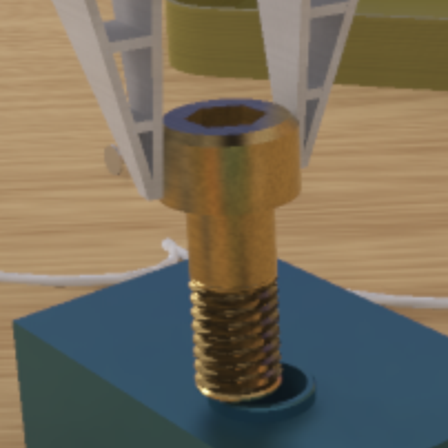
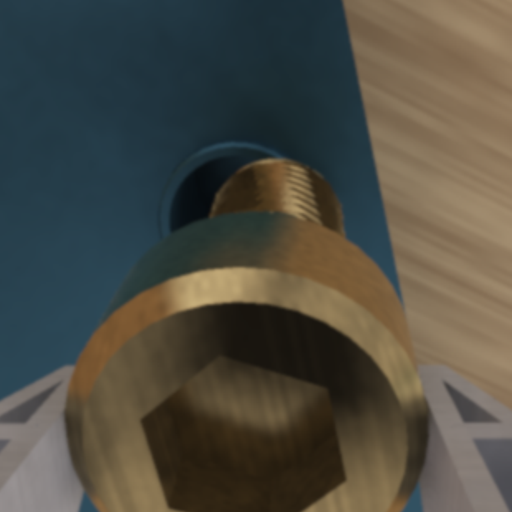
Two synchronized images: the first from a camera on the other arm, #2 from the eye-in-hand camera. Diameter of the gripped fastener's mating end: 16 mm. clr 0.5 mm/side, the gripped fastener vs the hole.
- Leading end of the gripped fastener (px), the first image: (238, 383)
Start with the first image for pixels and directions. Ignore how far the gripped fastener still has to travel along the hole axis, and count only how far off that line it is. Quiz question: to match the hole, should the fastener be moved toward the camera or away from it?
Away from it
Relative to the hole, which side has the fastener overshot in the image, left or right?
Left
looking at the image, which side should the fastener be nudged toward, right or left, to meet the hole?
right
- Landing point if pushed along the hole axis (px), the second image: (278, 216)
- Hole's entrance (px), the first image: (261, 382)
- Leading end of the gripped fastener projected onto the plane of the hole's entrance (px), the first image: (238, 390)
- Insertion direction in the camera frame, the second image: [-0.01, -0.37, 0.93]
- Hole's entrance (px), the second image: (238, 224)
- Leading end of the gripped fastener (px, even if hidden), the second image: (277, 220)
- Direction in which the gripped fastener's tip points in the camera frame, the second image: [0.00, -0.41, 0.91]
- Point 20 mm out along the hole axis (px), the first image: (257, 282)
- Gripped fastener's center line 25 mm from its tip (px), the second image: (266, 301)
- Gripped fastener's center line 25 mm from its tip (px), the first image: (232, 254)
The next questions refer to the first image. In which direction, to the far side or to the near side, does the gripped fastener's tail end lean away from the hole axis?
Far side
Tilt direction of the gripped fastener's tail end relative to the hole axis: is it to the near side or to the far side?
Far side
